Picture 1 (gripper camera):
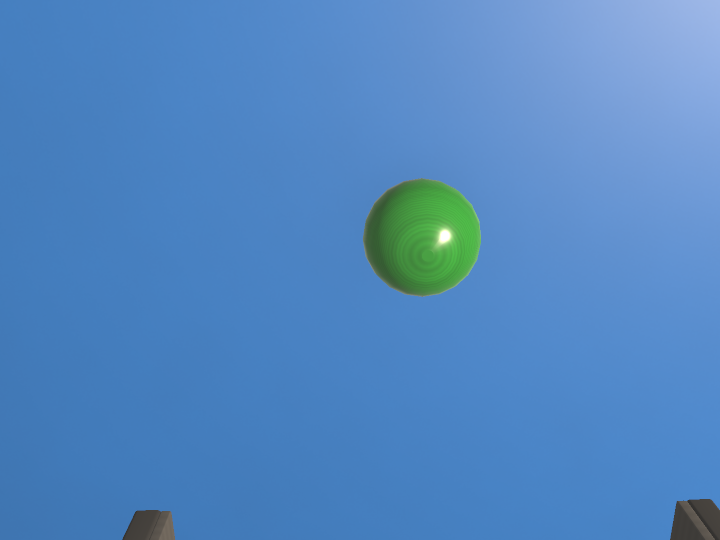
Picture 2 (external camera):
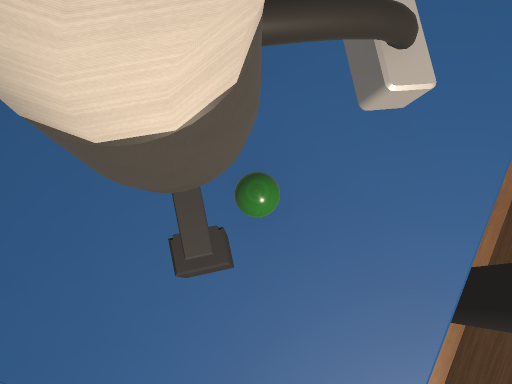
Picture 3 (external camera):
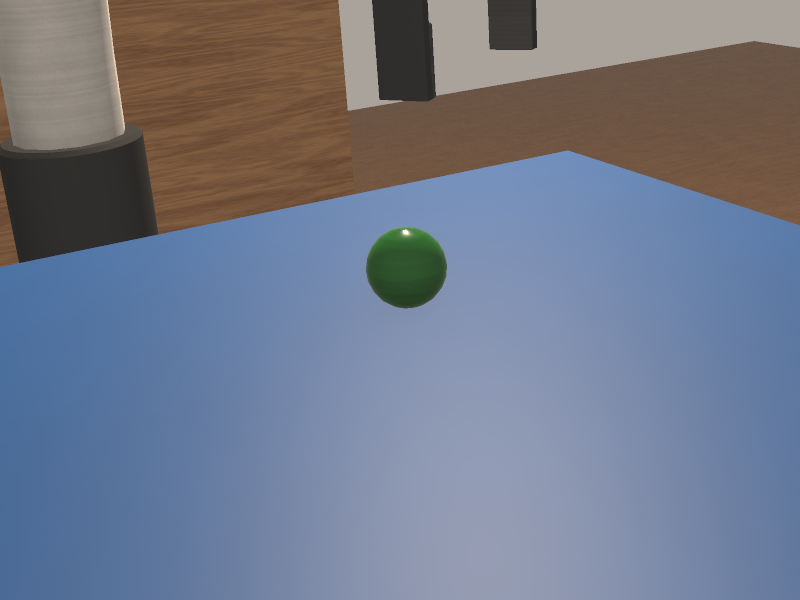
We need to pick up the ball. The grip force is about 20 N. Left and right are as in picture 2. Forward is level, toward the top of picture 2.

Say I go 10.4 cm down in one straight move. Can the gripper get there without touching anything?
No
